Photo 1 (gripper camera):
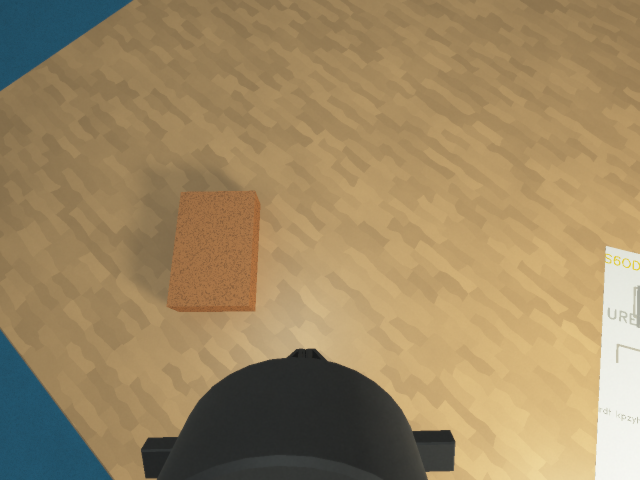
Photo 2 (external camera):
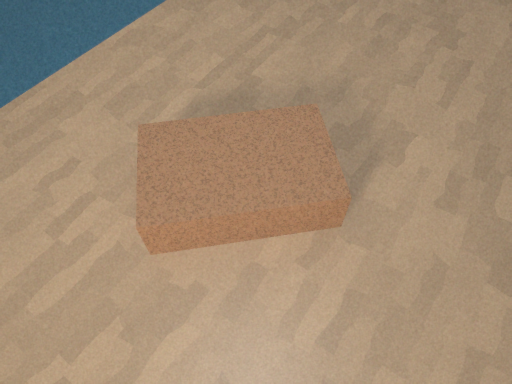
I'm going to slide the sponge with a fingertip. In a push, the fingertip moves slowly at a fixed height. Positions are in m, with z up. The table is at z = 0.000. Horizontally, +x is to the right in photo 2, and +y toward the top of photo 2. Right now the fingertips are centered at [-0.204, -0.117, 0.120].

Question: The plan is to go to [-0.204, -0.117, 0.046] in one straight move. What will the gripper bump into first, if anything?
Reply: Nothing
